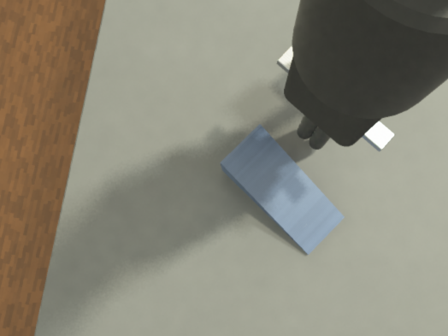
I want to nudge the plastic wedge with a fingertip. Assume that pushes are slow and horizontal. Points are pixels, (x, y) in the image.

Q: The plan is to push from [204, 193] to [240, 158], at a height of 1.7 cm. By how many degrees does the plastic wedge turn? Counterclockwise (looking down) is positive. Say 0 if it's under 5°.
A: -20
